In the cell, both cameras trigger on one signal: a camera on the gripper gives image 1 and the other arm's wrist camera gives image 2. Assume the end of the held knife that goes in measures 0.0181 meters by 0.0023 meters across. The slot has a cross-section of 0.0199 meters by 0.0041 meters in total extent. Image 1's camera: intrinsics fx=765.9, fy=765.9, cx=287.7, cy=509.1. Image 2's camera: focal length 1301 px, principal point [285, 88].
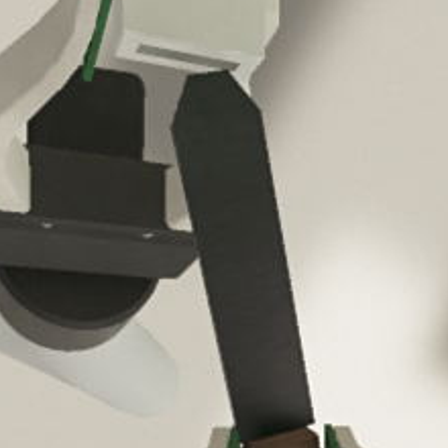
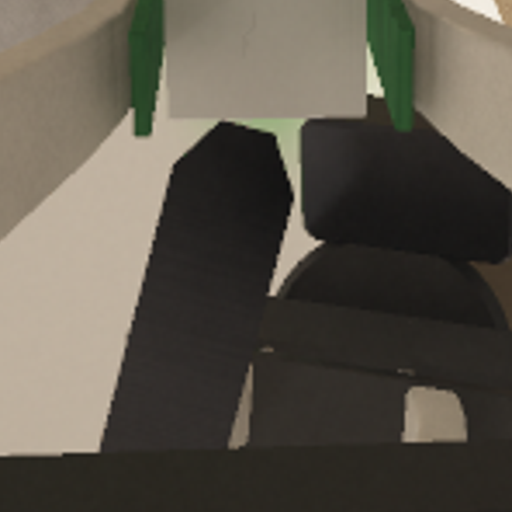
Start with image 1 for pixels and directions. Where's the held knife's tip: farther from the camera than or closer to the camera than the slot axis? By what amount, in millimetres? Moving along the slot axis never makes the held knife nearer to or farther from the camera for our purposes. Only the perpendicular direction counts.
Closer, 2.8 mm
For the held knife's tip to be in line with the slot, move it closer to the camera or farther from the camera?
Farther
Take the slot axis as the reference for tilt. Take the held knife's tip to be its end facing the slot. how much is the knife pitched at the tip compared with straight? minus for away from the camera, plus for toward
+12°
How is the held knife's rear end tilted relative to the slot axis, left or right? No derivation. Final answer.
Right
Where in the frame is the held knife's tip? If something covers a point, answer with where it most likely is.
[206, 72]
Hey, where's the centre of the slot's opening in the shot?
[188, 58]
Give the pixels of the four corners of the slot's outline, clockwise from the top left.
[139, 43], [240, 63], [234, 71], [135, 52]
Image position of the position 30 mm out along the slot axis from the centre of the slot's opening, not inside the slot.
[187, 219]
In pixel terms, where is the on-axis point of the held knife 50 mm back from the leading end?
[257, 333]
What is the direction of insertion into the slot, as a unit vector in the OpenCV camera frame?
[0.03, -0.99, -0.13]
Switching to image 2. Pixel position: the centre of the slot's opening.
[266, 109]
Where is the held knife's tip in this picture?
[248, 126]
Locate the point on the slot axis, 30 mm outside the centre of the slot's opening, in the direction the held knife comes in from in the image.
[270, 309]
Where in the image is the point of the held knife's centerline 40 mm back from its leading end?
[178, 391]
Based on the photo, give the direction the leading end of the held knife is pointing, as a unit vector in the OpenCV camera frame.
[0.26, -0.96, -0.08]
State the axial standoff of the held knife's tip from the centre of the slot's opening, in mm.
3.4 mm
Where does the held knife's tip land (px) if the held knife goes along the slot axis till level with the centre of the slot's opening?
[247, 103]
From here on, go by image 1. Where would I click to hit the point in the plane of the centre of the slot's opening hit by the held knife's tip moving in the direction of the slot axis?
[207, 53]
